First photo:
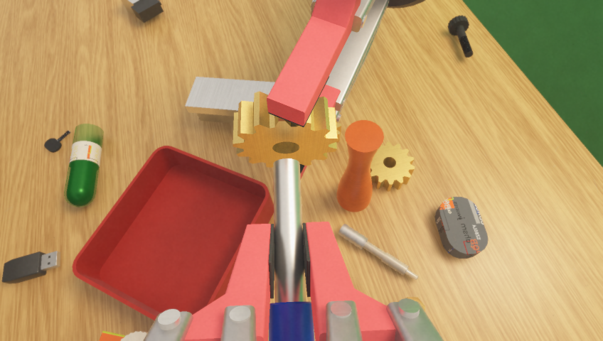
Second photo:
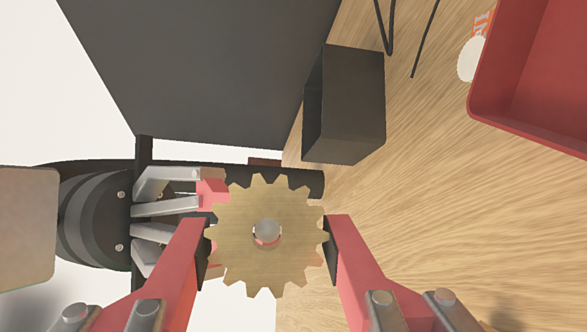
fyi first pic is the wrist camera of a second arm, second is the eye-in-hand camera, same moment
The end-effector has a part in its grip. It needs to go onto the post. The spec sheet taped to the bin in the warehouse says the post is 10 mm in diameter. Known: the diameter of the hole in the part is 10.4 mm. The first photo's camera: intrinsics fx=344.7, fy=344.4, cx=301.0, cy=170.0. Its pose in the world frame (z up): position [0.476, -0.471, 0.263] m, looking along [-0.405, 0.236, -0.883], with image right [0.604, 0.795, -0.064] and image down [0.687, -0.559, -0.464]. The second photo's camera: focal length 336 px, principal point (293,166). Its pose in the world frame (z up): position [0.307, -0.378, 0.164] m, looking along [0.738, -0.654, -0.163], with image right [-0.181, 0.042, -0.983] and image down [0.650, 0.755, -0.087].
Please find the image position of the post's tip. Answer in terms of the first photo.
(286,164)
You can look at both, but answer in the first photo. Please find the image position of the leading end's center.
(286,147)
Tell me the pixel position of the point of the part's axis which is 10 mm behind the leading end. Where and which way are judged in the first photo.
(285,125)
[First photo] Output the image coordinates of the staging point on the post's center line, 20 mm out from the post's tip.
(285,118)
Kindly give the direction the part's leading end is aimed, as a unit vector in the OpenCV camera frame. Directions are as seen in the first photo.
[0.04, 0.92, -0.38]
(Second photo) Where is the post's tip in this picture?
(267,229)
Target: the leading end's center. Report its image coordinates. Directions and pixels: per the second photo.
(267,231)
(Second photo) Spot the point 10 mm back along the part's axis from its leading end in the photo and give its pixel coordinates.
(267,233)
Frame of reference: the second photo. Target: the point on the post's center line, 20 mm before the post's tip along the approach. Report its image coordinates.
(267,234)
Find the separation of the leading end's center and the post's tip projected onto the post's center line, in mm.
6.8 mm
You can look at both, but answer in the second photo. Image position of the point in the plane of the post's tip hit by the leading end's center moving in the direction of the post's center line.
(267,229)
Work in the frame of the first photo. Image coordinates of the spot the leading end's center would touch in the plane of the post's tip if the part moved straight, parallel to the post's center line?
(286,164)
